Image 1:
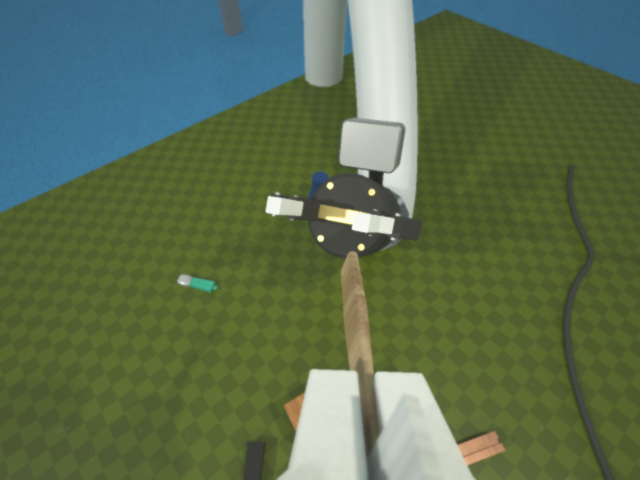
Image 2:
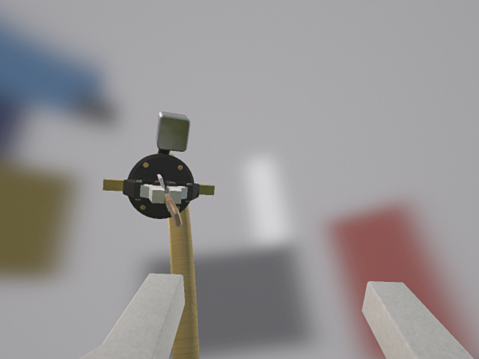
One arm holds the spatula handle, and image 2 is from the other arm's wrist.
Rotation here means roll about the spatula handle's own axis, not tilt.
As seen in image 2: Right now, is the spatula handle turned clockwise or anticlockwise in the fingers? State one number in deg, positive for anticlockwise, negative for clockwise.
19
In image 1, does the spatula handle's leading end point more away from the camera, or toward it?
Away
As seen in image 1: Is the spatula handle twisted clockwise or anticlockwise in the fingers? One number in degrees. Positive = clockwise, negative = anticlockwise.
19
